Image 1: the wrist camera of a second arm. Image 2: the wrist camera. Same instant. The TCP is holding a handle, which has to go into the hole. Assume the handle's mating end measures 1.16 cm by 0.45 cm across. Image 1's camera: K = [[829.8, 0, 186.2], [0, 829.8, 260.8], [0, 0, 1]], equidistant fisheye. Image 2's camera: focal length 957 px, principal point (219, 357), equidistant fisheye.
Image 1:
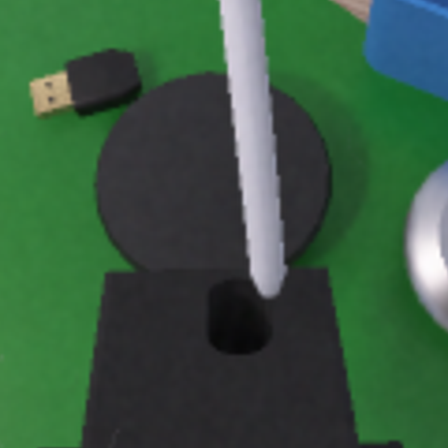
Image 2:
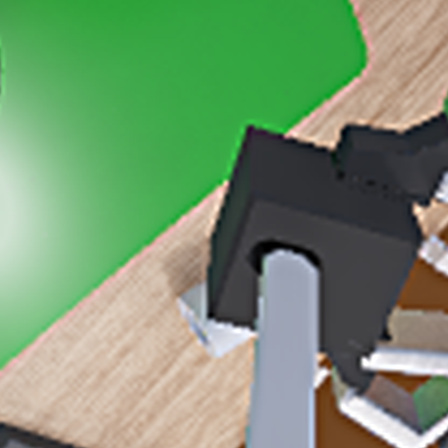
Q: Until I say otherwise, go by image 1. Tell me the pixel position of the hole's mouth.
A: (238, 315)
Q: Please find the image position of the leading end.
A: (268, 281)
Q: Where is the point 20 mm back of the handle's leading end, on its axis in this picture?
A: (255, 151)
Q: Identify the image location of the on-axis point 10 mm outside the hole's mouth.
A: (238, 258)
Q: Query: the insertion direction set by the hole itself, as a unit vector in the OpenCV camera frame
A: [0.04, 0.79, 0.61]
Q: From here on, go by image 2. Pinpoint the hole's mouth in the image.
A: (284, 262)
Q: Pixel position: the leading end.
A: (290, 258)
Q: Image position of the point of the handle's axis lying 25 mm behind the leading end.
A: (286, 329)
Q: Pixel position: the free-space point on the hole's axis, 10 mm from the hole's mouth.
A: (287, 285)
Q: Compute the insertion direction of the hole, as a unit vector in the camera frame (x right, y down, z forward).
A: [0.01, -0.57, 0.82]
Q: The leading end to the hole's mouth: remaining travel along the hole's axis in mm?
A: 5.6 mm
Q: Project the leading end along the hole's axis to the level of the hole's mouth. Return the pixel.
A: (289, 245)
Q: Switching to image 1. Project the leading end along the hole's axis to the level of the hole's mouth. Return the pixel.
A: (267, 312)
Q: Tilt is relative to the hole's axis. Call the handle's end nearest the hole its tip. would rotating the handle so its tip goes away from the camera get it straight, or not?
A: yes
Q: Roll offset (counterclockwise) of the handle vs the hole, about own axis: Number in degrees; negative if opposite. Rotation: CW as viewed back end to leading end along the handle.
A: 0
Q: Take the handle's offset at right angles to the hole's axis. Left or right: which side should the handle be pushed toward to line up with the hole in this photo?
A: left
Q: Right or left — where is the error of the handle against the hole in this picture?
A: Right
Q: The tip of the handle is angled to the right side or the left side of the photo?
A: It is angled to the right side.
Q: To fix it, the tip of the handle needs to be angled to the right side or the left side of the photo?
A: It needs to be angled to the left side.
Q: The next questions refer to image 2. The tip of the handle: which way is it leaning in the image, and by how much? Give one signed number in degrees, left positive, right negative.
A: -5°
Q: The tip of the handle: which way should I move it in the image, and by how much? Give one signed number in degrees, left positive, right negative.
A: 5°
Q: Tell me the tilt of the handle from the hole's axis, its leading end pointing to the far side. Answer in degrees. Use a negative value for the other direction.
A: -4
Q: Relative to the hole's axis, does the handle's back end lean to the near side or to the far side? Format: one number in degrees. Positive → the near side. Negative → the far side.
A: -4
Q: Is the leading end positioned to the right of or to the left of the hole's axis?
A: right
